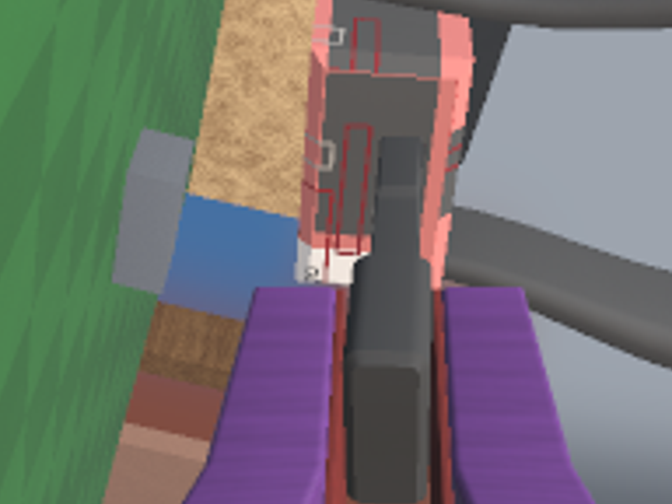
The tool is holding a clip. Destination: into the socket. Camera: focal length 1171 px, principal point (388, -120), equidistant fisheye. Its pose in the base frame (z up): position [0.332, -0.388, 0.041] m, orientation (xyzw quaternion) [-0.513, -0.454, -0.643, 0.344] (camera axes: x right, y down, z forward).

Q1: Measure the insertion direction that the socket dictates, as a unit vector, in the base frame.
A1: [0.00, 1.00, -0.02]
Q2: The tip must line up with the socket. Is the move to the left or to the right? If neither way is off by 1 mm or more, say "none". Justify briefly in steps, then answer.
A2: Tip at (401, 189), socket at (397, 194)
Gap along the axis ≈ 6.9 mm
Pushed straight in, it lands at (400, 158)
Its miss has a component of 4.0 px to the right
Scale that way ≈ 7.71 px/mm
Offset = 4.0 / 7.71 = 0.5 mm
Final answer: none
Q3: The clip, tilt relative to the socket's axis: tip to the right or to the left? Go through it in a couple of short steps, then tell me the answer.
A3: Tip at (401, 189)
30 mm back along its center line: (391, 350)
If it were straight, that would be at (403, 358)
The difference has a component of 12.3 px to the left
At about 9.8 px/mm, that's 12.3 / 9.8 = 1.3 mm
Its tail end leans asin(1.3 / 30) = 2° that way, so its tip points to the right
Final answer: right
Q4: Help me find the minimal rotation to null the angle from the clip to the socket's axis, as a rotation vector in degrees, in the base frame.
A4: [-3, 0, 1]
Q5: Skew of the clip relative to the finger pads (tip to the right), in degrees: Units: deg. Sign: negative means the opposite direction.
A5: +2
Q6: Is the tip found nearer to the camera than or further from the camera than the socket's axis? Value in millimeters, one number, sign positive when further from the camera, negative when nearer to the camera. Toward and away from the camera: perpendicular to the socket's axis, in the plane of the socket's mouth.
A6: -5.9
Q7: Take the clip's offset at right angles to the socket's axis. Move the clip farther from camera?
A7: Yes
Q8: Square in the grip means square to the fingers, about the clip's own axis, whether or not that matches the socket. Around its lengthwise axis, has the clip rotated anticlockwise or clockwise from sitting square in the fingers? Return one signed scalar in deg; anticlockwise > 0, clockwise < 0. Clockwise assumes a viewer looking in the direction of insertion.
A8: 0
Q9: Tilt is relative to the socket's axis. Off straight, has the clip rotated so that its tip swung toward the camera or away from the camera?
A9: Away from the camera
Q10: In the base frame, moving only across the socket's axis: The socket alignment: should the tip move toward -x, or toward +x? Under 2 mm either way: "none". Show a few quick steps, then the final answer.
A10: Move to the right ≈ -0.5 mm, along [-0.25, 0.02, 0.97]
Move further from the camera ≈ 5.9 mm, along [0.97, 0.01, 0.25]
x: -0.5 × -0.25 + 5.9 × 0.97 = 5.8 mm
Final answer: +x
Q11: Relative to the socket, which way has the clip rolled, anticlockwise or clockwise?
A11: anticlockwise
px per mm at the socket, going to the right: 7.6
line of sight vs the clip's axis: 34°
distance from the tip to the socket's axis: 5.9 mm
